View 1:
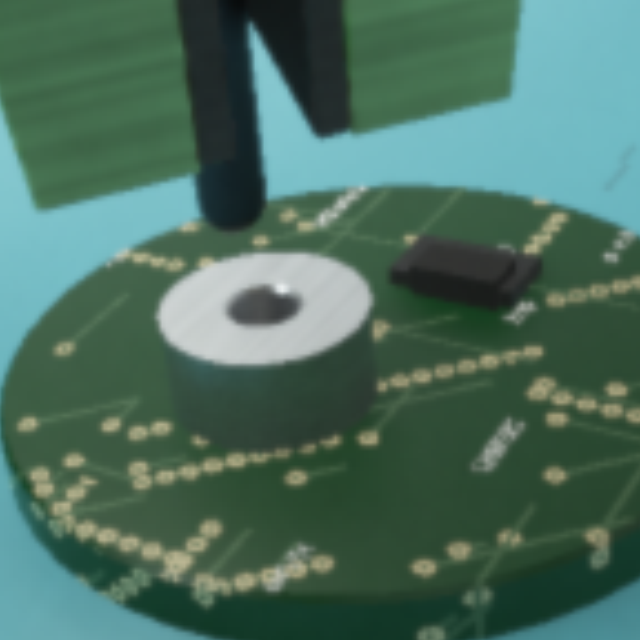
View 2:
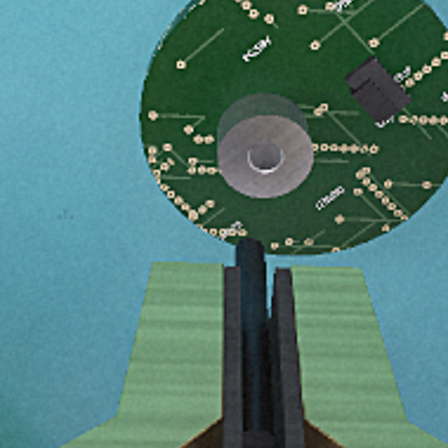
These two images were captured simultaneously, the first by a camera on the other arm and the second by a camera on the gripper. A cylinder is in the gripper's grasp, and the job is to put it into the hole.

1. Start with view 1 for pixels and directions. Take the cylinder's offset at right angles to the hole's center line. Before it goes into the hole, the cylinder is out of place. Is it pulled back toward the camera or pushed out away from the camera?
Pulled back

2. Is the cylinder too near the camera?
Yes

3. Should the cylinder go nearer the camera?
No

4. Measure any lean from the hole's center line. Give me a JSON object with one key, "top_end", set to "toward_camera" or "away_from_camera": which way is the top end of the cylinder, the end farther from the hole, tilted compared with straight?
{"top_end": "toward_camera"}

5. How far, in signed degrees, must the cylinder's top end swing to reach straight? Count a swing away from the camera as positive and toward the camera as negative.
+9°

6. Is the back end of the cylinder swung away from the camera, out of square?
No

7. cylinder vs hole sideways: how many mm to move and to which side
1 mm, right

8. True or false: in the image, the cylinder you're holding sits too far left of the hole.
True

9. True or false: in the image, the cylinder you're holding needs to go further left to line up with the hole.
False
